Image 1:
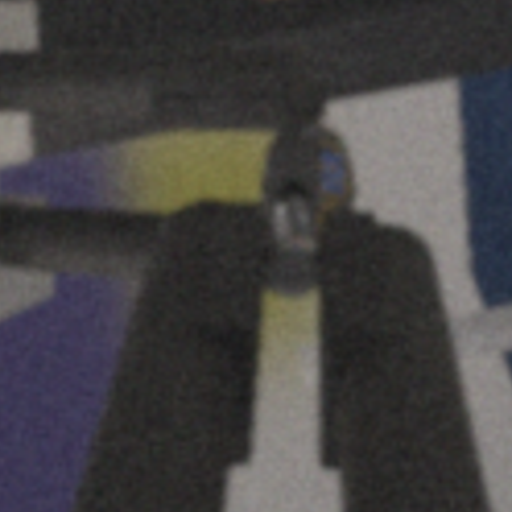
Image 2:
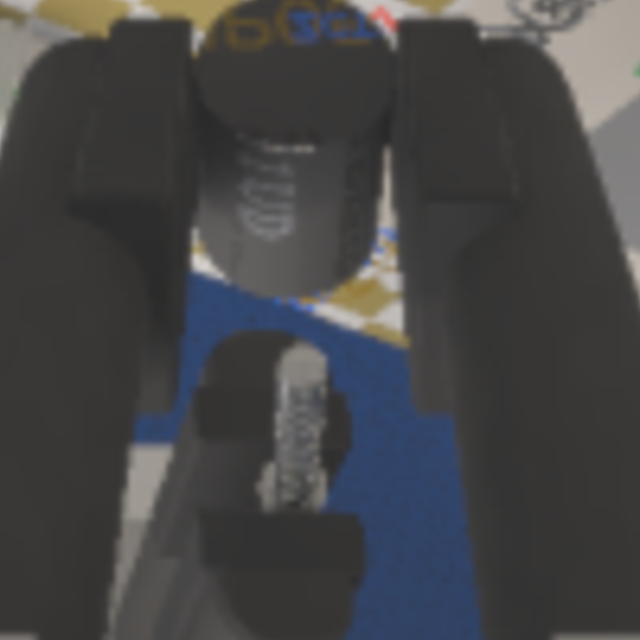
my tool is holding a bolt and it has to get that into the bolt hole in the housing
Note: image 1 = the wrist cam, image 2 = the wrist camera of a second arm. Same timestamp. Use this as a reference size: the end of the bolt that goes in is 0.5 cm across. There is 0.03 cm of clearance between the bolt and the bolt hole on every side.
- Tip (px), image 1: (294, 210)
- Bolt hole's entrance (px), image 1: (294, 195)
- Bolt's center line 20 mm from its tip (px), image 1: (293, 247)
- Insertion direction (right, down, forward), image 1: [0.01, -0.12, 0.99]
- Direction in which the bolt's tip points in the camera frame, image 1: [0.01, -0.12, 0.99]
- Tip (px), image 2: (303, 365)
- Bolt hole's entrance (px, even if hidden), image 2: (280, 245)
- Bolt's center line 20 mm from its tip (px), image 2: (296, 458)
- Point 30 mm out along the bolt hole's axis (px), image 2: (272, 404)
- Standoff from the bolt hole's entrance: 22.3 mm
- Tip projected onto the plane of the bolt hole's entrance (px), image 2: (313, 243)
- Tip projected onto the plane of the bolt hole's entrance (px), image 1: (295, 178)
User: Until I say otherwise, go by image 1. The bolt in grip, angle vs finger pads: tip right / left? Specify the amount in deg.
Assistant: 0°
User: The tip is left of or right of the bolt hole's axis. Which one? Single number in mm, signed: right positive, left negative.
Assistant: 0.2
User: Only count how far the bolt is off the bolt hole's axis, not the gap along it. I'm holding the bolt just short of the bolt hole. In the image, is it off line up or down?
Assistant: up
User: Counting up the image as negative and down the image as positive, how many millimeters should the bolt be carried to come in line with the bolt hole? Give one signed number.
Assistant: +3.1 mm
